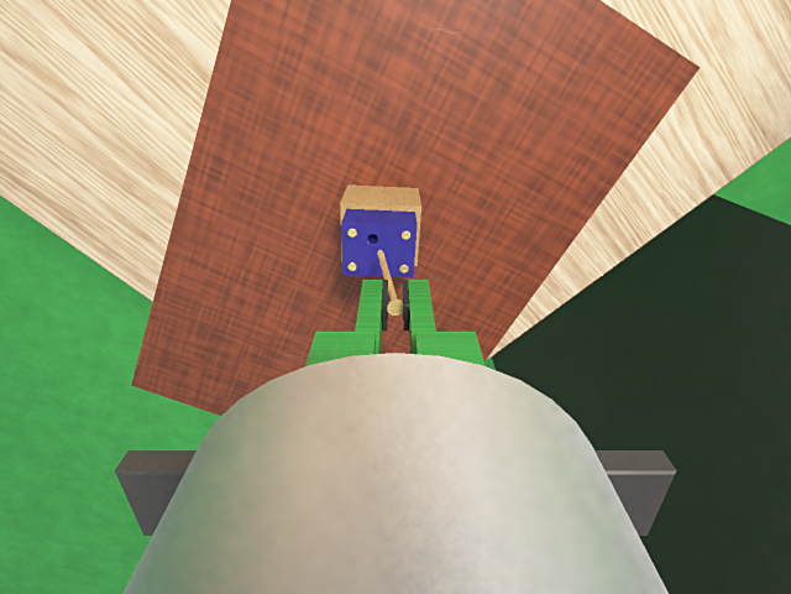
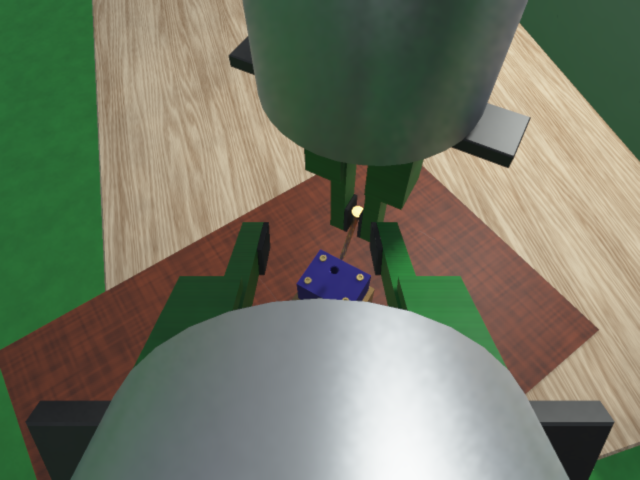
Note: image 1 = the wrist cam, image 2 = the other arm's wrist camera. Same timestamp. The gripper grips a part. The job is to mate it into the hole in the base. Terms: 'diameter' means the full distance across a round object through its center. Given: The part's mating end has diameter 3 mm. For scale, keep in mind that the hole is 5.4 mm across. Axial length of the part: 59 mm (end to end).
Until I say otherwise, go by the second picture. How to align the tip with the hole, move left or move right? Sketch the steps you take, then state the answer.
Tip at (340, 260), hole at (334, 270)
Gap along the axis ≈ 16.3 mm
Pushed straight in, it lands at (340, 271)
Its miss has a component of 6.0 px right
Scale that way ≈ 1.51 px/mm
Offset = 6.0 / 1.51 = 4.0 mm
=> Left
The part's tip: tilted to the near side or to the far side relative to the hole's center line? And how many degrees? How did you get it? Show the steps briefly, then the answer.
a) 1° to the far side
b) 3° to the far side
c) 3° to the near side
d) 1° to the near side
Tip at (340, 260)
50 mm back along its center line: (355, 220)
If it were straight, that would be at (343, 215)
The difference has a component of 4.1 px to the near side
At about 1.55 px/mm, that's 4.1 / 1.55 = 2.6 mm
Its tail end leans asin(2.6 / 50) = 3° that way, so its tip points to the far side
=> b
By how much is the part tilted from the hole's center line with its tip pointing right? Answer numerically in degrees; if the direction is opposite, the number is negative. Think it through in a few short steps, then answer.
Tip at (340, 260)
50 mm back along its center line: (355, 220)
If it were straight, that would be at (343, 215)
The difference has a component of 11.7 px right
At about 1.87 px/mm, that's 11.7 / 1.87 = 6.3 mm
Its tail end leans asin(6.3 / 50) = 7° that way, so its tip points left
=> -7
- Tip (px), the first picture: (379, 249)
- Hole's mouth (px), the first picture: (372, 239)
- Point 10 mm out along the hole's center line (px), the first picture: (371, 246)
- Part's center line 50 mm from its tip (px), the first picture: (392, 296)
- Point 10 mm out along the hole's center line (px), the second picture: (334, 262)
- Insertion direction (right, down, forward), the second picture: [0.01, 0.52, 0.86]
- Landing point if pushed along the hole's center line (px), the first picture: (380, 238)
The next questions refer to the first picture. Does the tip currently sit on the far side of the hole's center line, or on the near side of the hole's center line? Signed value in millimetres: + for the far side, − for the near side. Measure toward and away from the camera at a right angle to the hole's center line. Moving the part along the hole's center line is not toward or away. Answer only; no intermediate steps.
-1.2
